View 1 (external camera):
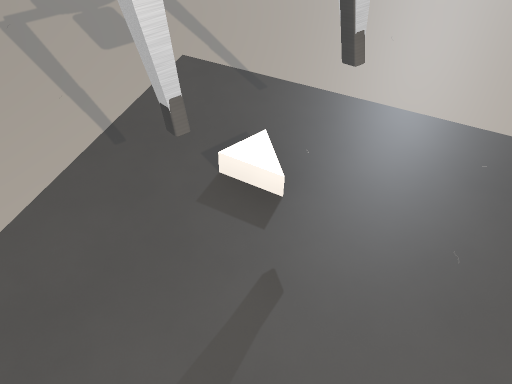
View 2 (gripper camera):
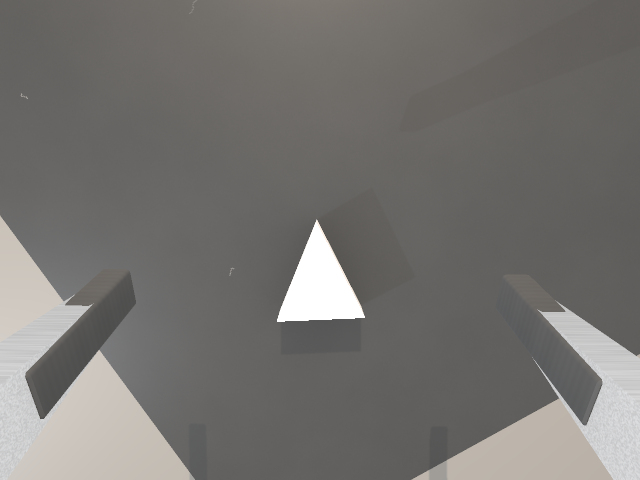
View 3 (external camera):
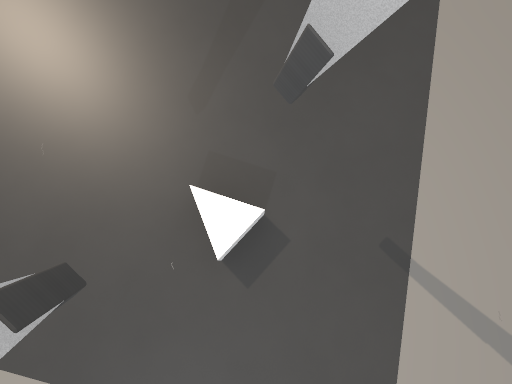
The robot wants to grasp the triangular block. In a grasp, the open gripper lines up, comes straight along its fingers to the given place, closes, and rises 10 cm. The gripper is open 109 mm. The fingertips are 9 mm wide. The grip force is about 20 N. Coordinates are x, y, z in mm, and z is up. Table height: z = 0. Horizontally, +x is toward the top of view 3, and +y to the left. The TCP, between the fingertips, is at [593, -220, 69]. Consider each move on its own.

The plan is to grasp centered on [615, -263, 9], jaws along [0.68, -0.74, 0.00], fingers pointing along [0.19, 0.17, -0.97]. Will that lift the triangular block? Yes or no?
No

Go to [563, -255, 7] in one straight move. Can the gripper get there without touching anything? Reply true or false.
true

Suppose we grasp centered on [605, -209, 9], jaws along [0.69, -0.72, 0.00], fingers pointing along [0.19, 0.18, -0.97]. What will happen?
It's held firmly, and lifts cleanly.

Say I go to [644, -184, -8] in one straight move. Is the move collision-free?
No.

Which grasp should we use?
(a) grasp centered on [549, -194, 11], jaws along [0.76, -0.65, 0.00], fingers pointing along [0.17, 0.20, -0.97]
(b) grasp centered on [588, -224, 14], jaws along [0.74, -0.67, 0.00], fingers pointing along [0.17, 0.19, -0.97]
(b)

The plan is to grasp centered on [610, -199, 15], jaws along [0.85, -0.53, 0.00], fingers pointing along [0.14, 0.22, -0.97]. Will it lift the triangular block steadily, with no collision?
No.

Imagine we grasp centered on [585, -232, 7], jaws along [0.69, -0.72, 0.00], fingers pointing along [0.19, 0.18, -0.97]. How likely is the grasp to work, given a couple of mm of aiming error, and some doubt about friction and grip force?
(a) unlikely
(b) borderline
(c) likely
c

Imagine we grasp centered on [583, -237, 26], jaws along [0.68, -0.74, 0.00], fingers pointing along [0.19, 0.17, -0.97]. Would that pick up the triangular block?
No.

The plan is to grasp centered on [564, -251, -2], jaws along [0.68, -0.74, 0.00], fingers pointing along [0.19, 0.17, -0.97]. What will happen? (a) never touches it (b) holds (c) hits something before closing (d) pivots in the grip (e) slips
c

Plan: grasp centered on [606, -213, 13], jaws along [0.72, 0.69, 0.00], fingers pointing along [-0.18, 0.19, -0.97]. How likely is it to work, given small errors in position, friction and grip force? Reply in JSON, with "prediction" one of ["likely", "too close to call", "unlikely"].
{"prediction": "likely"}
